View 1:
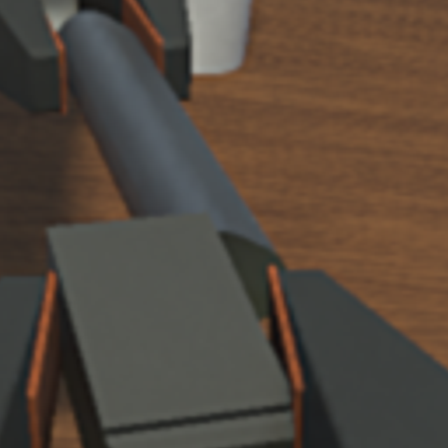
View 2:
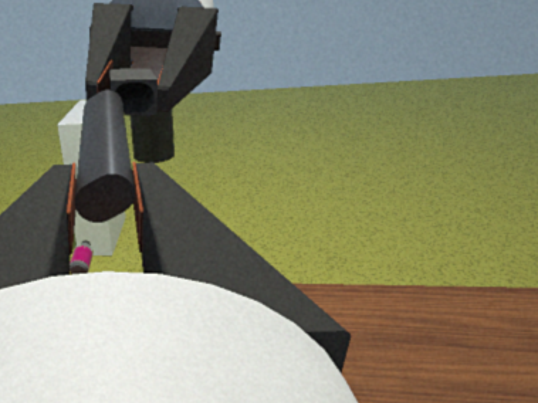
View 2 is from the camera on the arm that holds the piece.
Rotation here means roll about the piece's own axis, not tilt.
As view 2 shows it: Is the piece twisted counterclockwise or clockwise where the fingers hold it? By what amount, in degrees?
counterclockwise, 31°
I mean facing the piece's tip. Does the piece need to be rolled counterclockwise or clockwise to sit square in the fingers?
counterclockwise
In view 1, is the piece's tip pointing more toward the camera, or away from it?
toward
